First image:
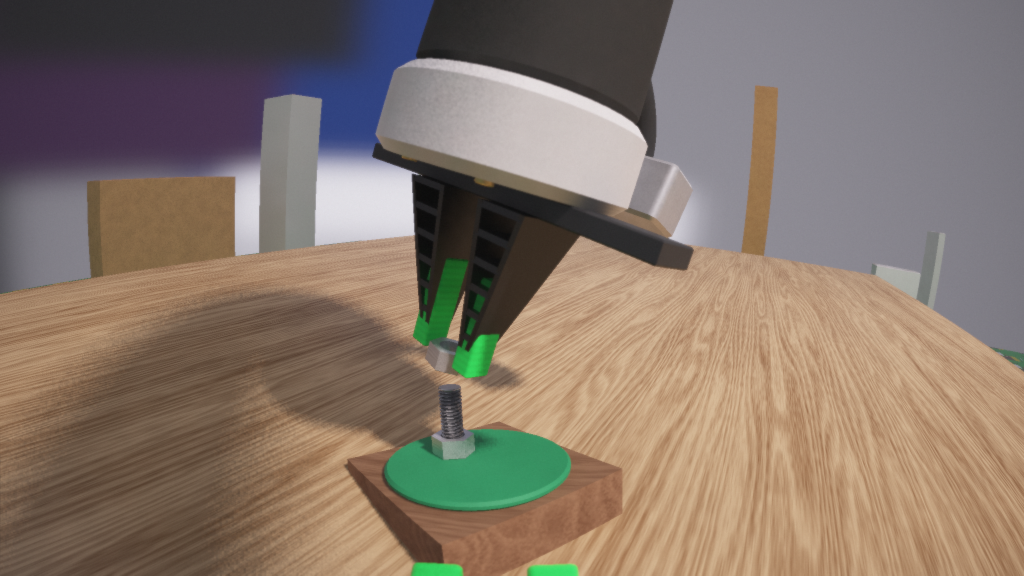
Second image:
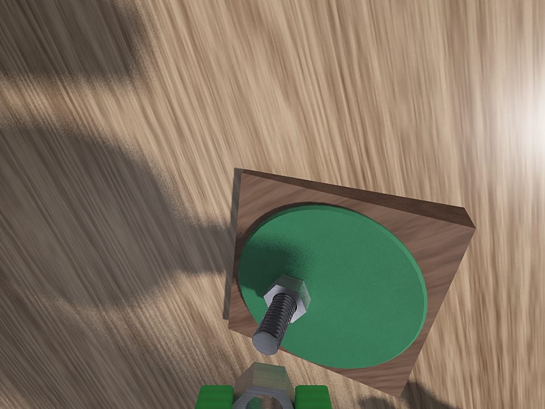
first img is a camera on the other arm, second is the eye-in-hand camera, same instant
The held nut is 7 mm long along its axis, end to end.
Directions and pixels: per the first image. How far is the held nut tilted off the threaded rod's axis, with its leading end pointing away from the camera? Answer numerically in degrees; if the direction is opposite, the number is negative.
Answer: 12

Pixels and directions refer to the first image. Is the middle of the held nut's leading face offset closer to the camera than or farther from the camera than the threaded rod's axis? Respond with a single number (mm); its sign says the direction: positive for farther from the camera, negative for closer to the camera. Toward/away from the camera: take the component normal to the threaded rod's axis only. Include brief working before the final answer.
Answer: The first image: leading end at (446, 365), threaded rod at (449, 386)
The second image: leading end at (264, 384), threaded rod at (264, 344)
Let g be the gap along the axis, d the offset away from the first image's camera, and s the offset to the right in the first image
s ≈ -0.5 mm
In the first image it looks 7.1 mm out along the axis: 0.97 g + 0.26 d = 7.1
In the second image it looks 4.3 mm across the axis (right is positive): -0.95 d + 0.3 s = 4.3
Solving: g = 8.6 mm, d = -4.7 mm
So: -4.7

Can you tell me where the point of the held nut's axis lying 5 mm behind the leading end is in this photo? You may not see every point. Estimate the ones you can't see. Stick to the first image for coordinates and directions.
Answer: (450, 351)

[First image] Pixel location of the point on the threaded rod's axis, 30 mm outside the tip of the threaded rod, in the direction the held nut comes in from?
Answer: (444, 298)

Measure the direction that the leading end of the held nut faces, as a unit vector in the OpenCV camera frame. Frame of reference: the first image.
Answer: [-0.29, 0.93, 0.23]

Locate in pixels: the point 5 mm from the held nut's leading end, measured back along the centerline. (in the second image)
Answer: (264, 403)

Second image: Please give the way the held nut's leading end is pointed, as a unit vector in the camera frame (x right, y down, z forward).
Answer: [0.00, -0.24, 0.97]

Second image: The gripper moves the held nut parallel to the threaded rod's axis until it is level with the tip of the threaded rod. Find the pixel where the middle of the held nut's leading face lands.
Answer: (276, 357)

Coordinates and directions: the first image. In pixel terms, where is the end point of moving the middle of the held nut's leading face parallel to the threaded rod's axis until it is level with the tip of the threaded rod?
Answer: (448, 390)

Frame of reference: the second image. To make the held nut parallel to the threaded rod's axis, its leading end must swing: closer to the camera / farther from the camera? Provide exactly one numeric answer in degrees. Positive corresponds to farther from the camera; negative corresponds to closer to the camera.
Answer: -13
